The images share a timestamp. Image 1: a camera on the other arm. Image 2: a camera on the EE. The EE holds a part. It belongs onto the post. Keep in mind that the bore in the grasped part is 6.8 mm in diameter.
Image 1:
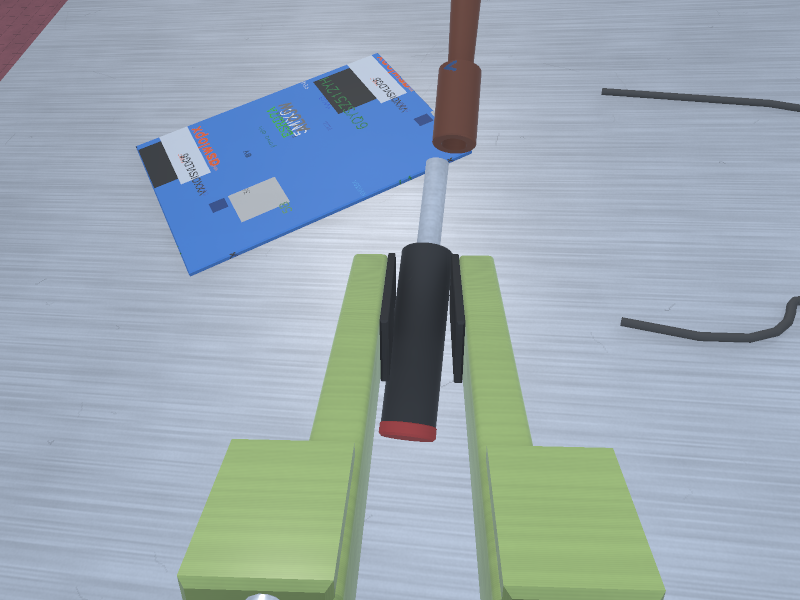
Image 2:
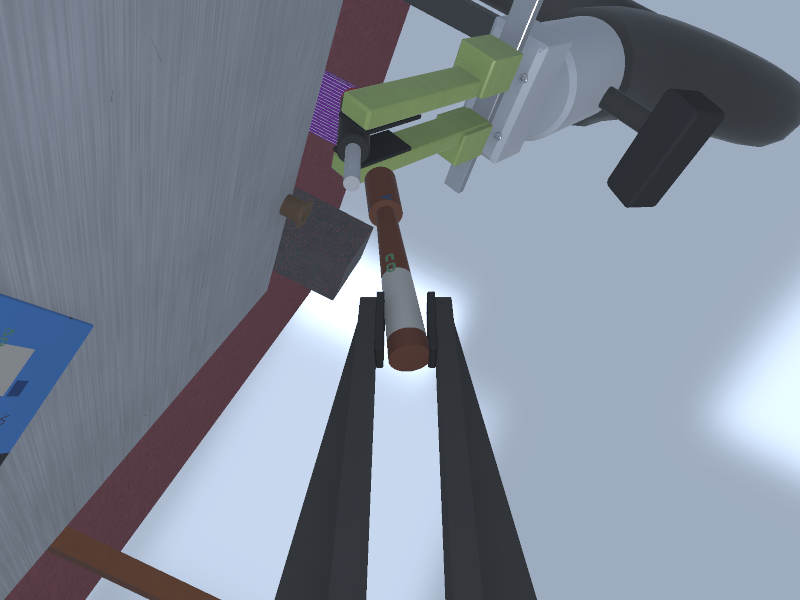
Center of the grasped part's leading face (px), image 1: (454, 144)
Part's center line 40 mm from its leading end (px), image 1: (465, 10)
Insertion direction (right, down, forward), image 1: [-0.12, 0.95, -0.28]
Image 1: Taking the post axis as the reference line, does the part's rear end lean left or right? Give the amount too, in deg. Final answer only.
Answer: Left, 1.2°
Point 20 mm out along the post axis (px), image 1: (444, 100)
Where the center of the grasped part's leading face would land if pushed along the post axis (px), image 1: (453, 146)
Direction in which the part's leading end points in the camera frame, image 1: [-0.09, 0.97, -0.21]
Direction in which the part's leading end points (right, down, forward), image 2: [-0.13, -0.72, 0.68]
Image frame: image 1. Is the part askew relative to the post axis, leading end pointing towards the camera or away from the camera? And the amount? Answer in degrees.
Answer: Away, 4.5°
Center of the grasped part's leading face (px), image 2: (380, 180)
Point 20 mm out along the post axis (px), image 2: (350, 214)
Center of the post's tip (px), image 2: (351, 183)
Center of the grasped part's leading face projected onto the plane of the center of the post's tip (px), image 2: (380, 179)
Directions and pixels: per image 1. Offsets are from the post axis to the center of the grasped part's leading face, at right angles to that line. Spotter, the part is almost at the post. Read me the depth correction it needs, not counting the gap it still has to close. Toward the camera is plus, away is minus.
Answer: -9.9 mm
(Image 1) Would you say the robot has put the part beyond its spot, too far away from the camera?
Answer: No
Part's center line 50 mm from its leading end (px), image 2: (395, 271)
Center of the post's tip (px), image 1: (437, 163)
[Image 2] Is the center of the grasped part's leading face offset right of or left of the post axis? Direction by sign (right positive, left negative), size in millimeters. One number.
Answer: 10.4
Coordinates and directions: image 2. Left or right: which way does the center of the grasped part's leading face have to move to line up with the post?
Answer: Left
